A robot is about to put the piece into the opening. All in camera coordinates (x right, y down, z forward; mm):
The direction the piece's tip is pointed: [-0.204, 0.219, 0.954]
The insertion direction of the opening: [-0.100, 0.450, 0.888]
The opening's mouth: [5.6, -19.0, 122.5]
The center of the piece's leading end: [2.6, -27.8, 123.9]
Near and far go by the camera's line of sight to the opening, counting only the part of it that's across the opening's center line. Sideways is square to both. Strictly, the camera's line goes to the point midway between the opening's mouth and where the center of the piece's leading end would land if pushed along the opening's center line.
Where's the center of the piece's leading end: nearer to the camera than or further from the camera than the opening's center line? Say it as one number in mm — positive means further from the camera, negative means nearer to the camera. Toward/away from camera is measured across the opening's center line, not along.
7.8
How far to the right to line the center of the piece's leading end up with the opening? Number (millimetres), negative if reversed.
4.8
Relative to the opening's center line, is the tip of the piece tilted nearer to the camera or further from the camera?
Further
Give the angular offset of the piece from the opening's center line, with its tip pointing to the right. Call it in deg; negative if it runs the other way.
-9
